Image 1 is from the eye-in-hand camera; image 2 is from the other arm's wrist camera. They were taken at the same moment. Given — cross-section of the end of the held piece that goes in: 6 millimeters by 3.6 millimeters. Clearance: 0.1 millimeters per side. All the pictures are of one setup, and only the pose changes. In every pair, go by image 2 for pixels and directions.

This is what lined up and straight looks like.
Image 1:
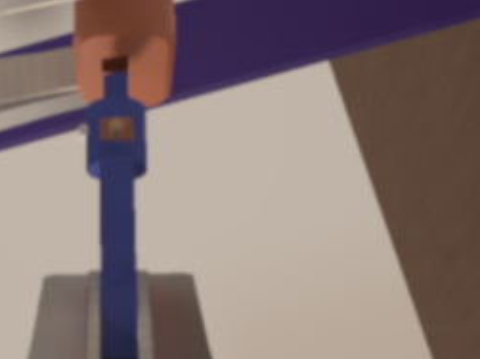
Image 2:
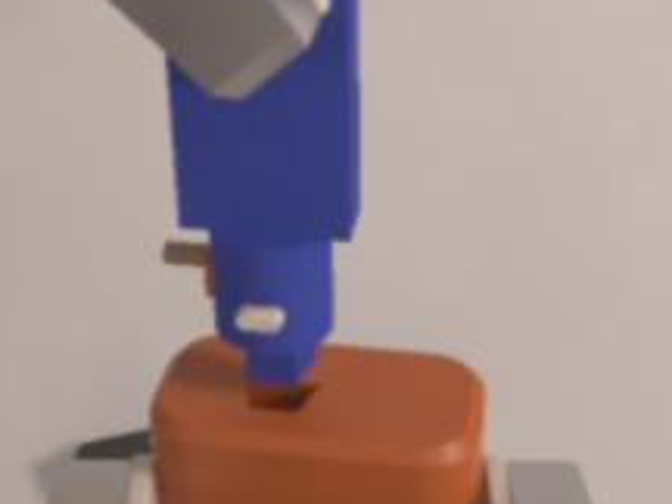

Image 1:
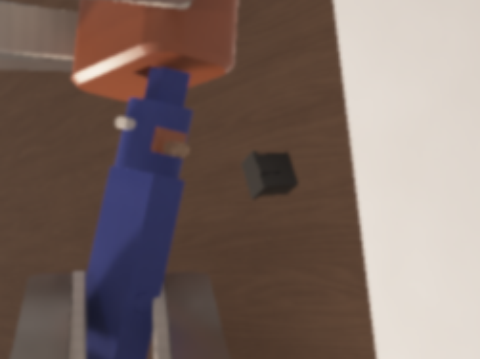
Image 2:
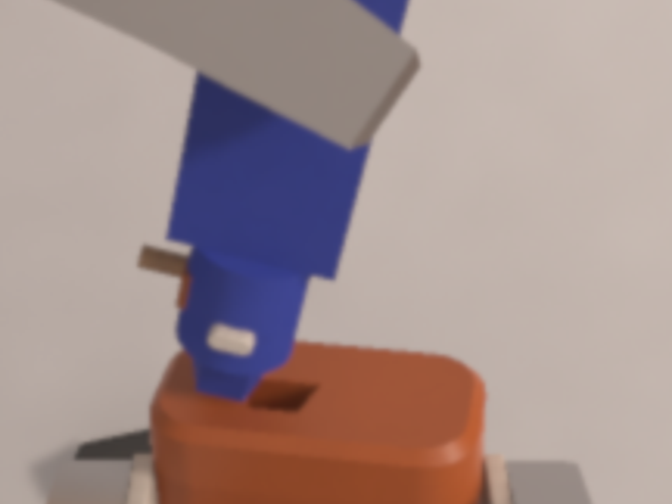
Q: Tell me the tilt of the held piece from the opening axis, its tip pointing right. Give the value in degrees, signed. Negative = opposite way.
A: -13
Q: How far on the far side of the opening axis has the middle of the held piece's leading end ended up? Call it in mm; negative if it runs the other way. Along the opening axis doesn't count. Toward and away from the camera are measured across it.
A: 1
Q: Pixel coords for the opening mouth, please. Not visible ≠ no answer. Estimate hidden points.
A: (277, 394)
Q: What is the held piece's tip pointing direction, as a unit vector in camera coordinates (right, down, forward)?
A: [-0.20, 0.80, 0.57]
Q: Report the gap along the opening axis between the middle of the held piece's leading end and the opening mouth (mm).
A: 1 mm

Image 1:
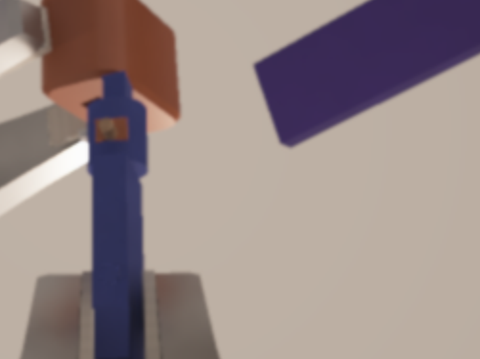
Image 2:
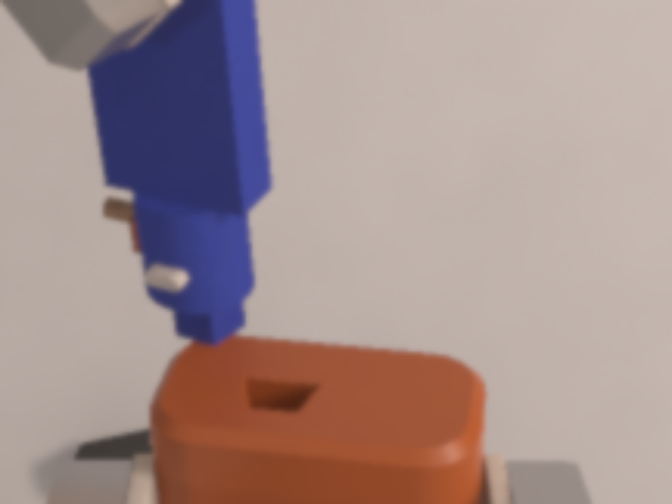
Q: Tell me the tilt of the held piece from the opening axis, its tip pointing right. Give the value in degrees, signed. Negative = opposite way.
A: 2
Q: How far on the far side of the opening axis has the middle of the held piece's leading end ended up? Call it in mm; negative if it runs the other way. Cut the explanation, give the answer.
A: 9
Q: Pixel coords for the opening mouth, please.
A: (277, 394)
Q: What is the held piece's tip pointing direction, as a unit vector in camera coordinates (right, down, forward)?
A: [0.06, 0.84, 0.54]
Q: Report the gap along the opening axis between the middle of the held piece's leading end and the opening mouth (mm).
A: 0 mm
